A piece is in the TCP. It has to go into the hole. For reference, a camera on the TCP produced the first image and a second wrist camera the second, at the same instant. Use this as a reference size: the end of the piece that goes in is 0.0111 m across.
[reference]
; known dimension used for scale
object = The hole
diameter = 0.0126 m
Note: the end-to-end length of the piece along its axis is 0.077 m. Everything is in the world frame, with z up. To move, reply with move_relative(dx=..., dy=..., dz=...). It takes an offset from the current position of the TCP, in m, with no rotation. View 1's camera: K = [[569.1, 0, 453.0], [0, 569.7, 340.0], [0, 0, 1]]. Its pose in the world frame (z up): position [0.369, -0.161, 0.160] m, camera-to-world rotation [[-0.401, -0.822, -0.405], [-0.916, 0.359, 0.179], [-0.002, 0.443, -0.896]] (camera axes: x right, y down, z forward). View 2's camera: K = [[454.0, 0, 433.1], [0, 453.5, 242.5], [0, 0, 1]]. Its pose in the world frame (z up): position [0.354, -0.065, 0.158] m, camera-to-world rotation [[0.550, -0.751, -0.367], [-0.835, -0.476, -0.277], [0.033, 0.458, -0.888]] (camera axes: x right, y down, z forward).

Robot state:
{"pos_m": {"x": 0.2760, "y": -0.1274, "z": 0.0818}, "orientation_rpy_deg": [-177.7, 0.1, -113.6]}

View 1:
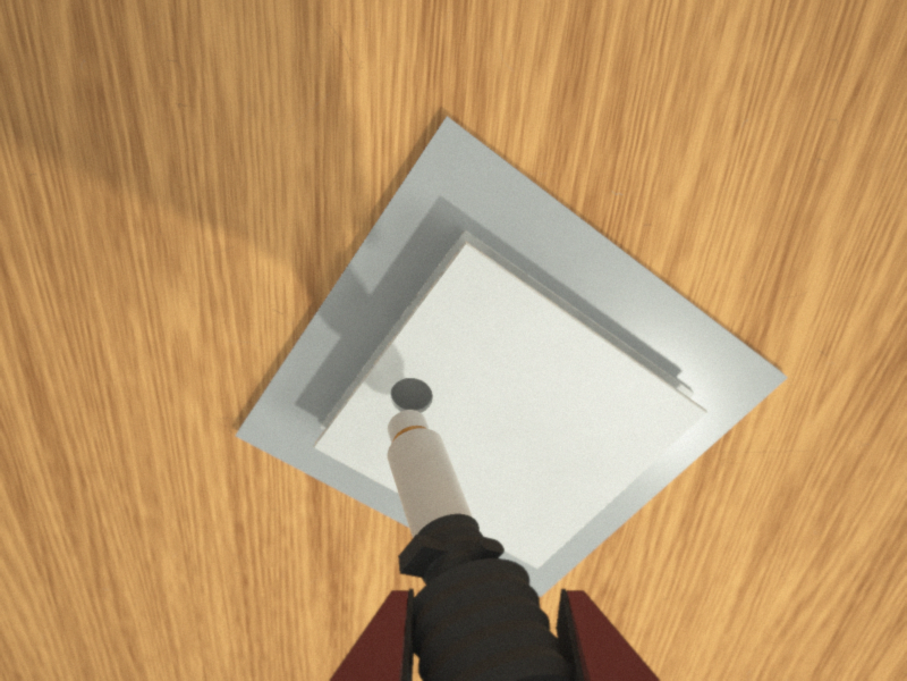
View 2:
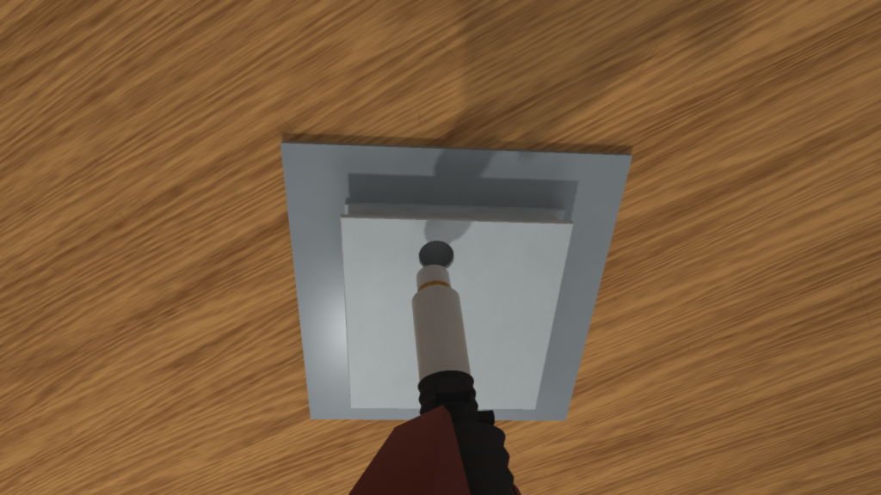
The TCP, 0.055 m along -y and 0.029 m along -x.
move_relative(dx=-0.0290, dy=-0.0550, dz=0.0000)
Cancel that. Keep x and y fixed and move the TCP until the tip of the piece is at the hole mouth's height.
move_relative(dx=0.0000, dy=0.0000, dz=-0.0120)
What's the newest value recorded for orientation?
[-177.7, 0.1, -113.6]
